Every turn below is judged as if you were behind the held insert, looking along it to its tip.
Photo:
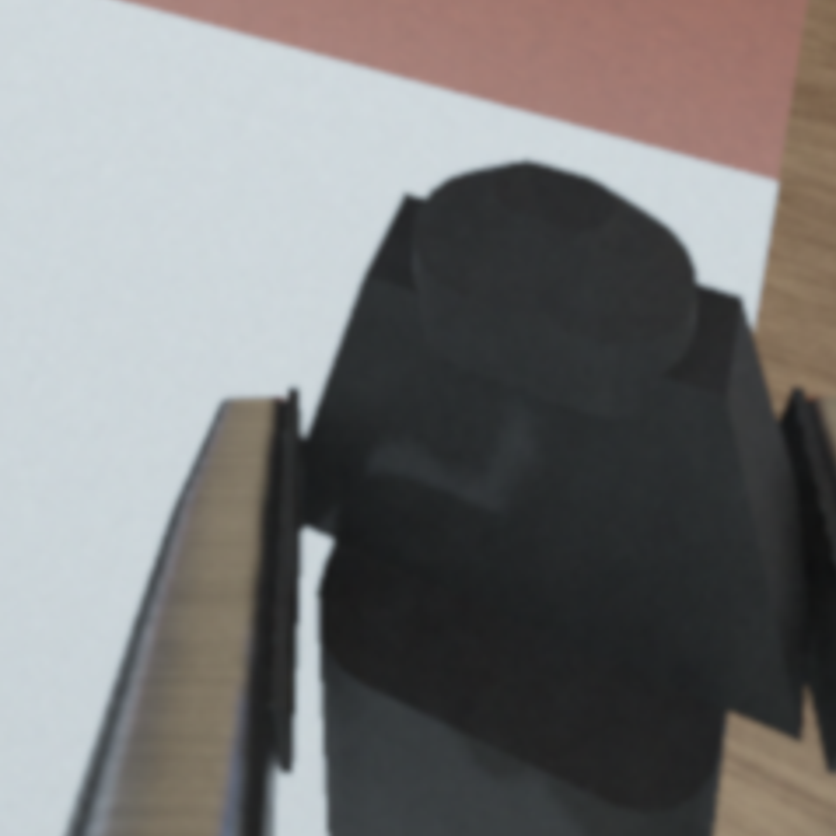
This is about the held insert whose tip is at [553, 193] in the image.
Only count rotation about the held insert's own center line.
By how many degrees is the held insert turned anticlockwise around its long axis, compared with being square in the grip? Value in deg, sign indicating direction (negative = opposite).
22.9
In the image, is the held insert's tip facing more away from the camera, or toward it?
toward
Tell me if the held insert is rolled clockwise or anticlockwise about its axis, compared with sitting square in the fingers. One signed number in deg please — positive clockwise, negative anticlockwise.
-22.9
